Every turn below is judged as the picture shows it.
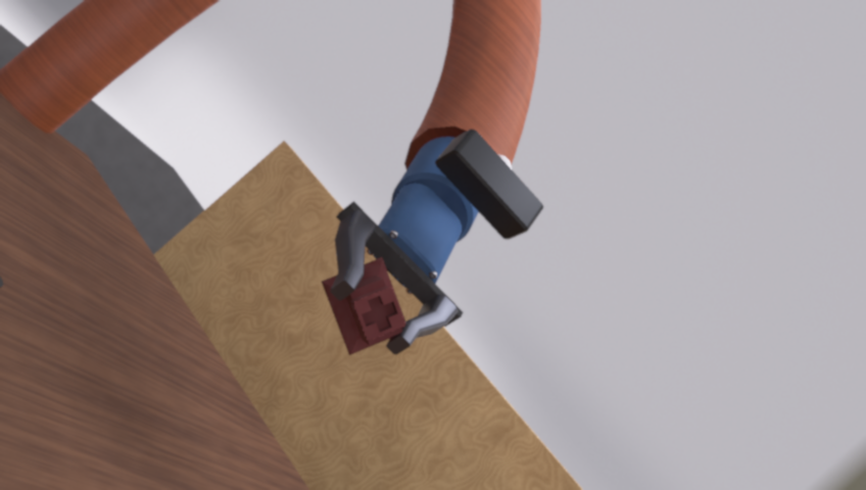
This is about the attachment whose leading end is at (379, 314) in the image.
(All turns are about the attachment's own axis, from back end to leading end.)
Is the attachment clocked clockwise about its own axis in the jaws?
yes

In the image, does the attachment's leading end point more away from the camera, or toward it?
toward
